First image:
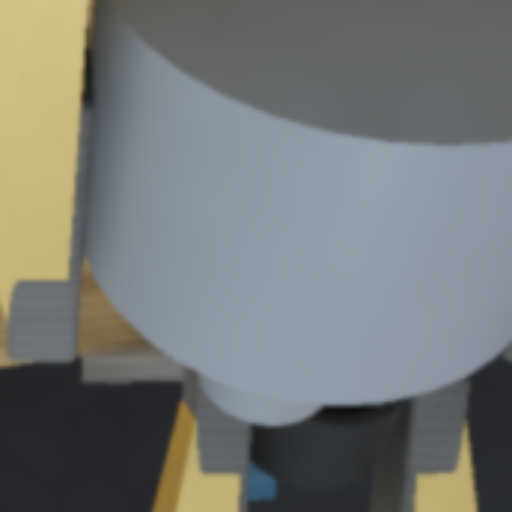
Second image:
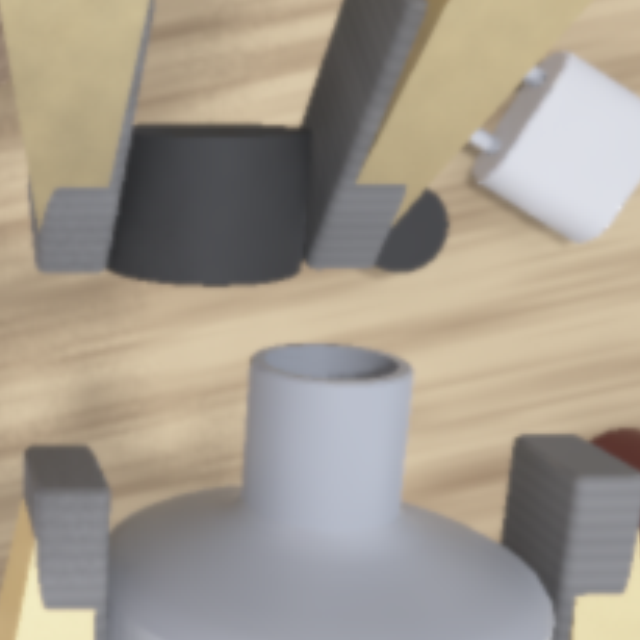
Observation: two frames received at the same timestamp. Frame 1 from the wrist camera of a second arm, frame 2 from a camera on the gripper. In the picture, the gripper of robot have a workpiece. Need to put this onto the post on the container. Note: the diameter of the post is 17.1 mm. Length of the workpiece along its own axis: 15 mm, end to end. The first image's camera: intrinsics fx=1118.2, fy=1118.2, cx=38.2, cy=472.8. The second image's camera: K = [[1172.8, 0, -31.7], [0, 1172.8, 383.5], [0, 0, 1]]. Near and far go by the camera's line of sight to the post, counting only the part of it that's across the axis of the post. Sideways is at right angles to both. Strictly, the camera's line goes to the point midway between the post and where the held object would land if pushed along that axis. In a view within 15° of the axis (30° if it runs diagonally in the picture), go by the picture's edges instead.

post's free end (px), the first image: (263, 373)
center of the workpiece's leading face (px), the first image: (332, 362)
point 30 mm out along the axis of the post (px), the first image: (226, 503)
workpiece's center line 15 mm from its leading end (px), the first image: (308, 427)
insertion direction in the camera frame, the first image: [0.02, -0.57, -0.82]
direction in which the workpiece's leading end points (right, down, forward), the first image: [0.02, -0.57, -0.82]
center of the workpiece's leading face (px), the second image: (199, 267)
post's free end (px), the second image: (330, 361)
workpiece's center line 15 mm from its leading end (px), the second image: (206, 132)
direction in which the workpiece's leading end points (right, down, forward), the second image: [0.01, 0.96, 0.28]
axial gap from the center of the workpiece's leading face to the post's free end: 8.8 mm
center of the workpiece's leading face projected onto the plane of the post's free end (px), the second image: (196, 342)
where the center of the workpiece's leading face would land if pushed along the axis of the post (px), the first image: (347, 319)
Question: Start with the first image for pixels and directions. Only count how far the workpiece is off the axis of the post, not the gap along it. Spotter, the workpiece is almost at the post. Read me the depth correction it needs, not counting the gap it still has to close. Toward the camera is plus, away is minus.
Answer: +13.3 mm
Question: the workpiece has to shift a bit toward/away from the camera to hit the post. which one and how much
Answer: toward, 13.3 mm
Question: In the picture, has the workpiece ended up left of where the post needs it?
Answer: No
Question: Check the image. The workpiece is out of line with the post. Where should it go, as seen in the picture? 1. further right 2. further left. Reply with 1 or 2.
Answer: 2
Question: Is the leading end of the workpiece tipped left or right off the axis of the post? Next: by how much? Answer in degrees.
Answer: 0°
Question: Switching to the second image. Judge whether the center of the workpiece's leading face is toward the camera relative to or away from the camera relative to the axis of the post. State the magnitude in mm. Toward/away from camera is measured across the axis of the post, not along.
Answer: away, 5.2 mm
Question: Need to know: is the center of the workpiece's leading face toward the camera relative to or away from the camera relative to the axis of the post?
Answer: away
